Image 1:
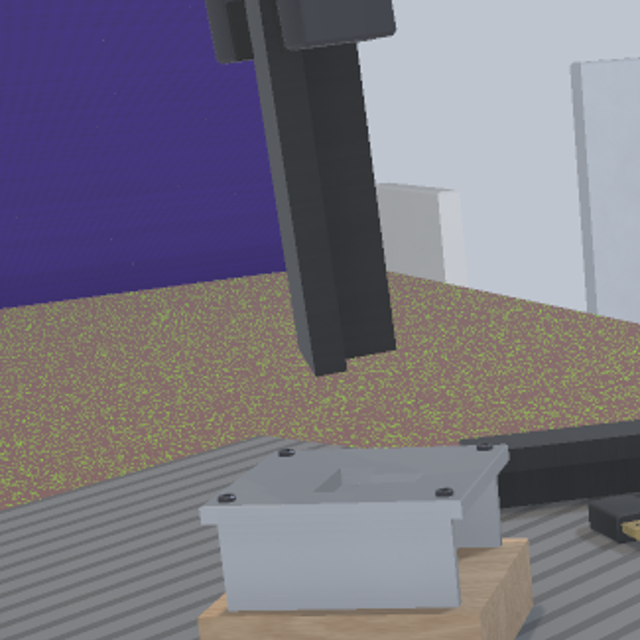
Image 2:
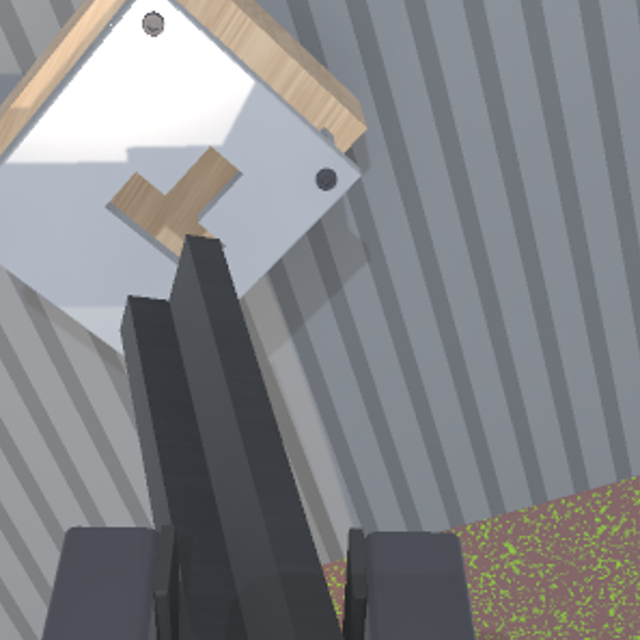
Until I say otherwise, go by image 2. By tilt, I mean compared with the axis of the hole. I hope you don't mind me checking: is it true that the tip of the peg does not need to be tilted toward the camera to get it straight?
Yes
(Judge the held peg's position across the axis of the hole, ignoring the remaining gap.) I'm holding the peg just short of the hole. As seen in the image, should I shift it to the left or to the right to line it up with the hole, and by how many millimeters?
To the left, 0.9 mm
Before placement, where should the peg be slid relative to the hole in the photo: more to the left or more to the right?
It should be slid more to the left.
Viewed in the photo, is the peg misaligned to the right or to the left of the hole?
Right
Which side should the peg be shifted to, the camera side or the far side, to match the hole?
The camera side, 3.0 mm.
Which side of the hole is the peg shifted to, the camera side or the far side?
The far side, 3.0 mm.
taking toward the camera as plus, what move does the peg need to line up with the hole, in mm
+3.0 mm
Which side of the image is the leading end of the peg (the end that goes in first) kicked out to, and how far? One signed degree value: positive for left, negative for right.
9°
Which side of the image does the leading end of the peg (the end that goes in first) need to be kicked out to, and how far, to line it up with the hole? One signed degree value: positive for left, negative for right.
-9°
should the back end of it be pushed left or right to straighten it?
left
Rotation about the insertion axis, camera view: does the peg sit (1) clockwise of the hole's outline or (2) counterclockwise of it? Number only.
2
